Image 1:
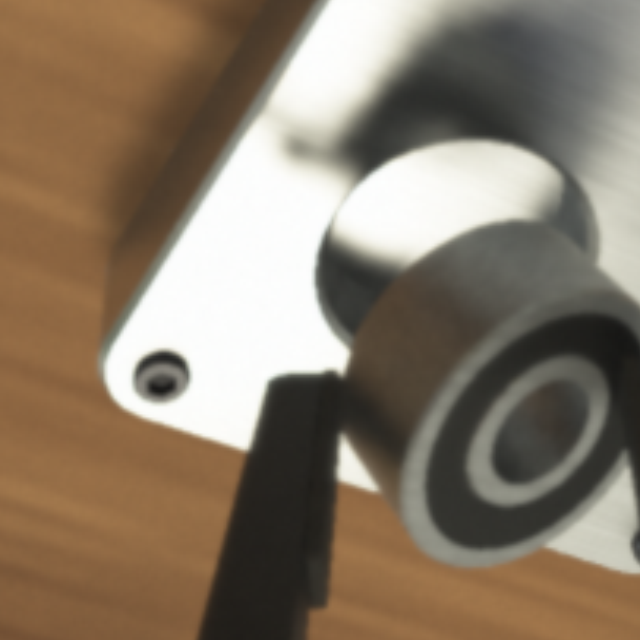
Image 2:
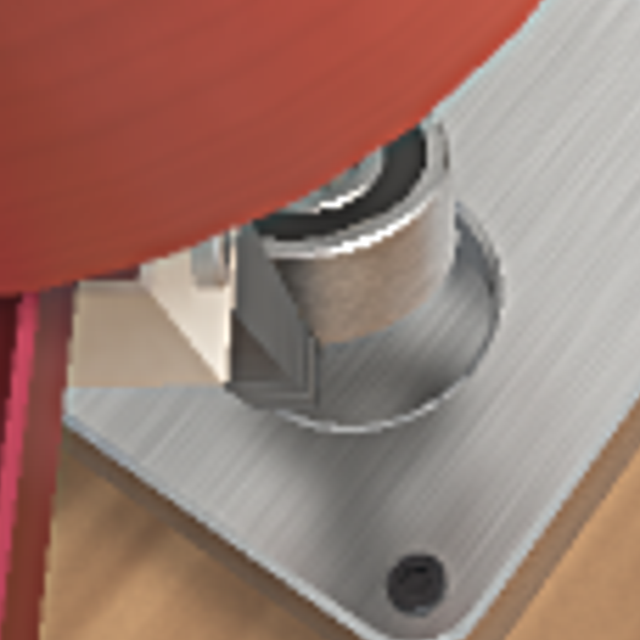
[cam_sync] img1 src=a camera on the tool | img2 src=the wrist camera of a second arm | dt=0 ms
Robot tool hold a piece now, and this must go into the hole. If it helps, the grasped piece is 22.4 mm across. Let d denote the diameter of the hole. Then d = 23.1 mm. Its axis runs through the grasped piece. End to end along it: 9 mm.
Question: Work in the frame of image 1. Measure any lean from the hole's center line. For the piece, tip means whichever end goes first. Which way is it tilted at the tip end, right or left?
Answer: left

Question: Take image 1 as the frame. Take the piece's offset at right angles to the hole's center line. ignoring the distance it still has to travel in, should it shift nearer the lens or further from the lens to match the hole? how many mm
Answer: further from the lens, 2 mm

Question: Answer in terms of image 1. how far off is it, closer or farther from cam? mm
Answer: closer, 2 mm

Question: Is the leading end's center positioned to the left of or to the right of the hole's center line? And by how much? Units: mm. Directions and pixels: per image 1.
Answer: 1 mm left
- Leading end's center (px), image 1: [469, 351]
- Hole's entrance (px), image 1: [458, 264]
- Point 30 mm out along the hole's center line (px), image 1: [544, 570]
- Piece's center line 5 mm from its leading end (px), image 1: [506, 392]
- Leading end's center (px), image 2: [320, 248]
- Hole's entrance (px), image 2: [360, 296]
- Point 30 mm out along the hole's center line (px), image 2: [312, 124]
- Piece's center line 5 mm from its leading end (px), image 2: [314, 202]
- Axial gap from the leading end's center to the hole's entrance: 12 mm
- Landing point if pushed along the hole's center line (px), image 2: [339, 310]
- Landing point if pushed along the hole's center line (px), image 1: [442, 250]
